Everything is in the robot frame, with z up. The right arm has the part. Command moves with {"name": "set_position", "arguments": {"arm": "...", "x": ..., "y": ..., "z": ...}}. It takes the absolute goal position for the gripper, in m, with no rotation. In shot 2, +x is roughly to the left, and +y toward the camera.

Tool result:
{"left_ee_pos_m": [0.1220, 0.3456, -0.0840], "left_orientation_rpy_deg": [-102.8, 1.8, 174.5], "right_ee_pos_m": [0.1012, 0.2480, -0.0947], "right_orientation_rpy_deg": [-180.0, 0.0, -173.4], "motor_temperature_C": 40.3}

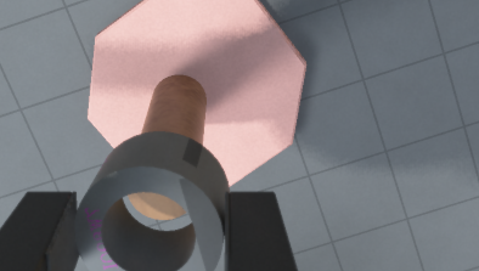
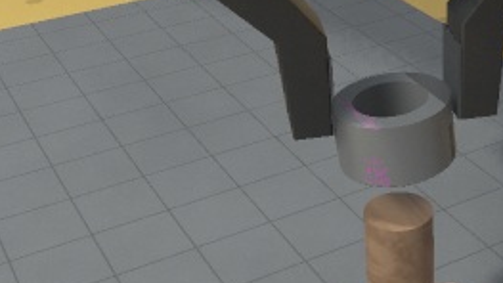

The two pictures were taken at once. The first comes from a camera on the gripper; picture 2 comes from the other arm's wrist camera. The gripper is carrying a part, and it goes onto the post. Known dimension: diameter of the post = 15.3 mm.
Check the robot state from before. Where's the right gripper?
[0.1012, 0.2480, -0.0947]
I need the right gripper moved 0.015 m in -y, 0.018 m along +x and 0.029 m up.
{"name": "set_position", "arguments": {"arm": "right", "x": 0.1192, "y": 0.2330, "z": -0.0657}}
